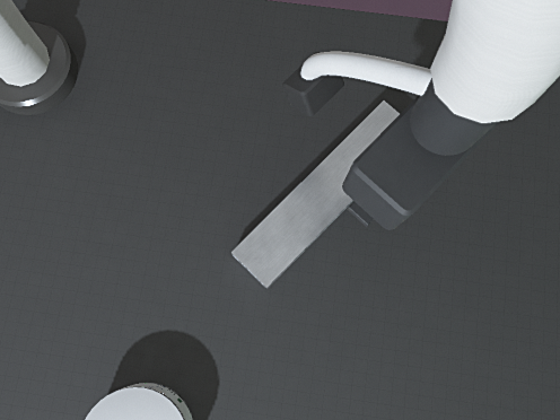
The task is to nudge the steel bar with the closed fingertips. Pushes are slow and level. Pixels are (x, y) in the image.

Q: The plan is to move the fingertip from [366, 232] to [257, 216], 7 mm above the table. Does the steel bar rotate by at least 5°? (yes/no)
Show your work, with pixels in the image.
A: In the image, it goes mostly left.
The center of mass is at [326, 193].
The push's line passes below the center of mass.
Pushing left, below the center of mass, turns it clockwise.
Answer: yes
